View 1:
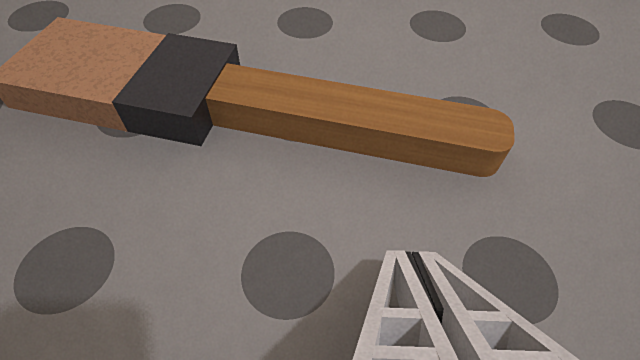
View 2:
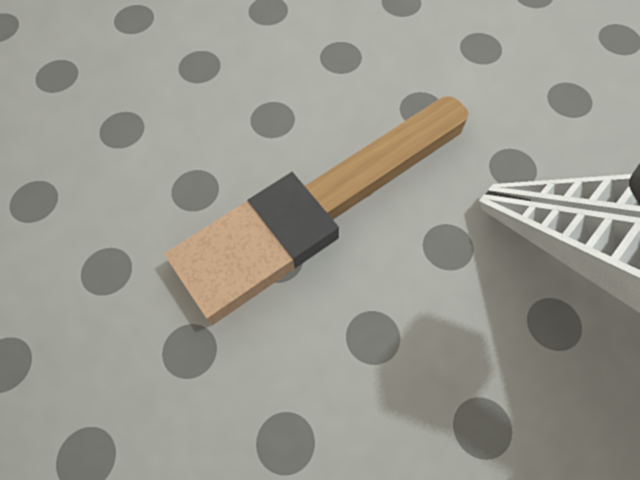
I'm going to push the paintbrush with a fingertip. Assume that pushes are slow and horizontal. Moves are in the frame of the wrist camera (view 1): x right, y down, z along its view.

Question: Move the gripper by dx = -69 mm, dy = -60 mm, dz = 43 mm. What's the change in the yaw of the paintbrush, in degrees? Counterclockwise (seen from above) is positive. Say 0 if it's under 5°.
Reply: 0

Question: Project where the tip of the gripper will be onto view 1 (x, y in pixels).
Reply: (185, 65)
